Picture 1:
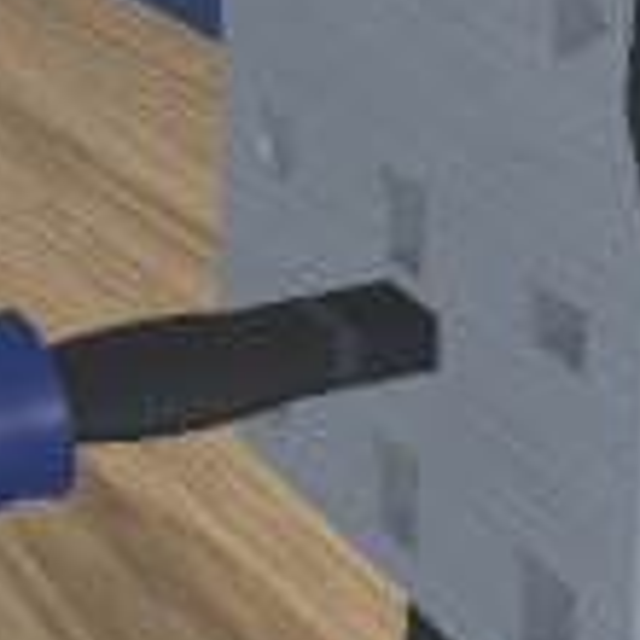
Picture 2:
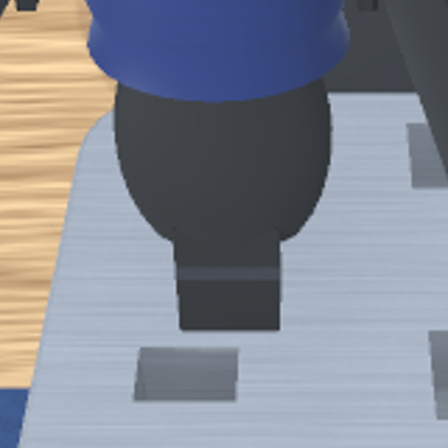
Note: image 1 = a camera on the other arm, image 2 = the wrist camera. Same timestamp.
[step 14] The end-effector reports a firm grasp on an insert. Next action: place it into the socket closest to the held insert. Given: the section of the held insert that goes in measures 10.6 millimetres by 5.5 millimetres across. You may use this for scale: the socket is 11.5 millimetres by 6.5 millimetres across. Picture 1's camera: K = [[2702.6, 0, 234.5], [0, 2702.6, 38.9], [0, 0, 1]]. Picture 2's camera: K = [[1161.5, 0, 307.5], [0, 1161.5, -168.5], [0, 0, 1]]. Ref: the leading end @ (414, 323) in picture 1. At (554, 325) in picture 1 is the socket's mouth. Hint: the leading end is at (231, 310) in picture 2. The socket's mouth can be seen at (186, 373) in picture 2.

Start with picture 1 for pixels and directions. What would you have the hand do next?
Swing the insert's back end 3.1° toward the top of the picture, pivoting on its leading end. Shift the insert 2.1 mm toward the bottom of the picture and 5.1 mm nearer to the camera. Then guide it straight in.
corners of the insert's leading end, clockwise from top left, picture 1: (391, 281), (437, 315), (439, 367), (392, 331)
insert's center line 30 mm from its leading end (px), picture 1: (121, 383)
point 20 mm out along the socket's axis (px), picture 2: (175, 266)
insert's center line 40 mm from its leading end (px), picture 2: (218, 25)
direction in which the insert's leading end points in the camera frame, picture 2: [0.00, 0.85, 0.52]
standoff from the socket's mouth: 12.2 mm
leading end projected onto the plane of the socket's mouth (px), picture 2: (235, 372)
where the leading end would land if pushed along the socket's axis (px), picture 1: (526, 307)
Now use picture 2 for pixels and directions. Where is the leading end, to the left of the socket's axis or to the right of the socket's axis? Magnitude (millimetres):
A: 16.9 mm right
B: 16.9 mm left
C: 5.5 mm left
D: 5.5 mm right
D
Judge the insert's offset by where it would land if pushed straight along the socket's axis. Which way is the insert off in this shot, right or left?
It's off to the right.
